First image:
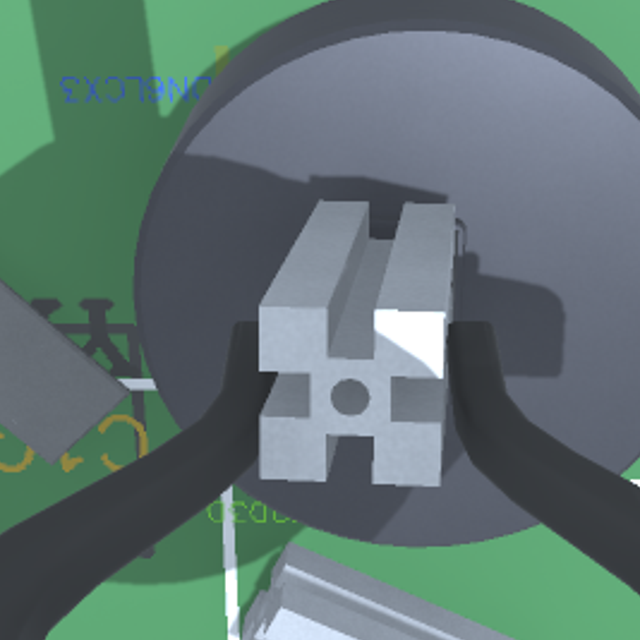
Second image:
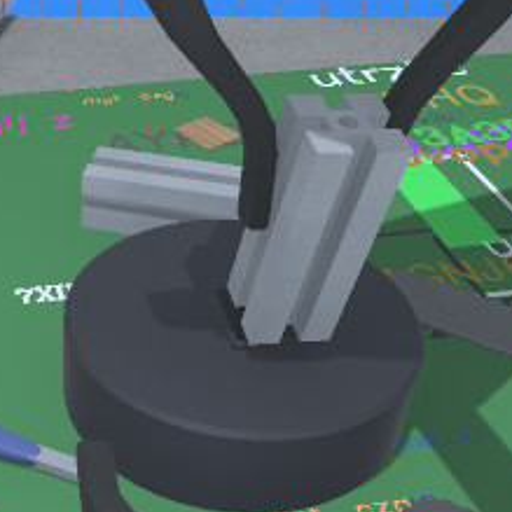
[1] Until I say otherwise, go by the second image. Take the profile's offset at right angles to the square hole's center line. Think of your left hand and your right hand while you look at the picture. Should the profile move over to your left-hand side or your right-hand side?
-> It should move over to the left-hand side.

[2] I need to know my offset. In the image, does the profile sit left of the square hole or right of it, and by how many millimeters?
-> Right of it, 2.4 mm

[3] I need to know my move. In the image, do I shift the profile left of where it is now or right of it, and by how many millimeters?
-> Left of it, 2.4 mm

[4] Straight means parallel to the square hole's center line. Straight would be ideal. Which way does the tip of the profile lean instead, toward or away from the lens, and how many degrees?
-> Away from the lens, 6°

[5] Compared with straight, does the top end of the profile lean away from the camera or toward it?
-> toward

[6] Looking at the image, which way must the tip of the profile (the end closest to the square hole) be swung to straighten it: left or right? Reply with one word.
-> right

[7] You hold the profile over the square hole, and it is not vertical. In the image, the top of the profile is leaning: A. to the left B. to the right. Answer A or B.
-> B

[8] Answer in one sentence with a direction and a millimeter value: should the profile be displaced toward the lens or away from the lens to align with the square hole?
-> It should be displaced 5.4 mm away from the lens.

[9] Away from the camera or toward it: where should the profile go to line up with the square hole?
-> Away from it

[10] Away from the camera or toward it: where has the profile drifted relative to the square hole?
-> Toward it
